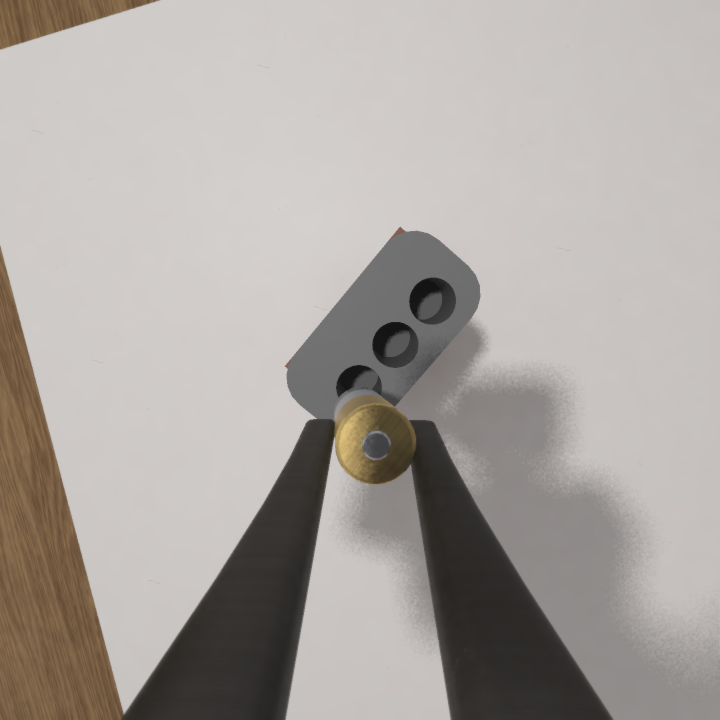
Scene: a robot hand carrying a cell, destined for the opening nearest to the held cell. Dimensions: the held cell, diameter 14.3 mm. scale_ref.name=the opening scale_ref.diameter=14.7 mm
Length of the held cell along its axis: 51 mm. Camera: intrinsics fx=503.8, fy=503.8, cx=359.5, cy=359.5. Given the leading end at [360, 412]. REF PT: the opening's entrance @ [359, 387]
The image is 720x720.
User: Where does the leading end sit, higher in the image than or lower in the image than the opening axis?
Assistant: lower
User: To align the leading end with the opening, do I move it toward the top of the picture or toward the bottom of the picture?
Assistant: up
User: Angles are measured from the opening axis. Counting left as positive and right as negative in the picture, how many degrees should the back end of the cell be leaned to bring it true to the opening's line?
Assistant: 2°
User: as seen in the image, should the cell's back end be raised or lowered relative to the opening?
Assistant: it should be lowered.
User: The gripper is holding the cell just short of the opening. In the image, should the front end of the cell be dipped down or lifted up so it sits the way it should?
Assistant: up
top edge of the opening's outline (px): [359, 365]
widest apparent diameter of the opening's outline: 46 px
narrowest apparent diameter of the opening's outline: 45 px
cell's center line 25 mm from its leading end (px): [366, 425]
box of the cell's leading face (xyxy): [334, 386, 386, 438]
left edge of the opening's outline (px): [336, 387]
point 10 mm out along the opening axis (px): [359, 394]
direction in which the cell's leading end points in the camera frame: [-0.05, -0.01, 1.00]
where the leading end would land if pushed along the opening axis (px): [359, 394]
